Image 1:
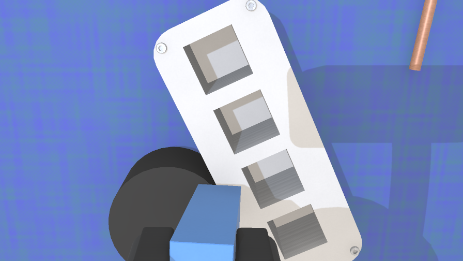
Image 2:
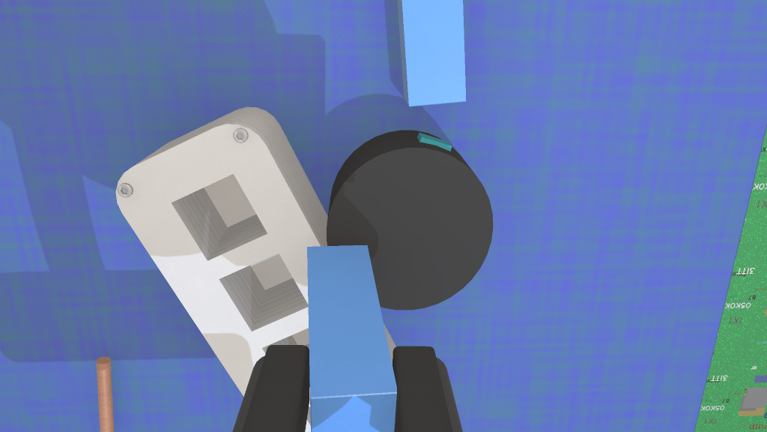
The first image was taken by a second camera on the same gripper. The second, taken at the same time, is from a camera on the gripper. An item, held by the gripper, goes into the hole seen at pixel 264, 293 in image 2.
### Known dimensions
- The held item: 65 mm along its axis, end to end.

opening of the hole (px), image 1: (273, 179)
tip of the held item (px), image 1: (219, 205)
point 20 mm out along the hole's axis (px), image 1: (279, 198)
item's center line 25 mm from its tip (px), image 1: (213, 225)
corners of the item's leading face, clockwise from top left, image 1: (198, 183), (241, 186), (239, 227), (197, 224)
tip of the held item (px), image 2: (337, 270)
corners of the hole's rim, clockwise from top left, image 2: (218, 279), (278, 252), (309, 306), (251, 331)
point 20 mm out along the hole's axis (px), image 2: (254, 323)
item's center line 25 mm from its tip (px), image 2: (342, 317)
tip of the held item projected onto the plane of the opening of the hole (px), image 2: (337, 264)
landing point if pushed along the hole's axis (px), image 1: (219, 200)
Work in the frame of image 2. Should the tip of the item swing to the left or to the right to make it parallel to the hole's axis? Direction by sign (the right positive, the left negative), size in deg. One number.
6
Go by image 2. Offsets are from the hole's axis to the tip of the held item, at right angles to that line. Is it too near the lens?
Yes
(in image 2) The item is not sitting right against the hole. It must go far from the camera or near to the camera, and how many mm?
Far from the camera, by 15.6 mm.
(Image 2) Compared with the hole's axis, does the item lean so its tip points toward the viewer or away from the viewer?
toward
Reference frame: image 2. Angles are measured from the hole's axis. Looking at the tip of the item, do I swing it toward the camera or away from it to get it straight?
Away
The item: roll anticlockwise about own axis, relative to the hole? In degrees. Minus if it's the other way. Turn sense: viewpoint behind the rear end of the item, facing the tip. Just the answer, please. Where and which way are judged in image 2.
-26
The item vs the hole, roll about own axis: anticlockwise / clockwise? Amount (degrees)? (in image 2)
26 deg clockwise
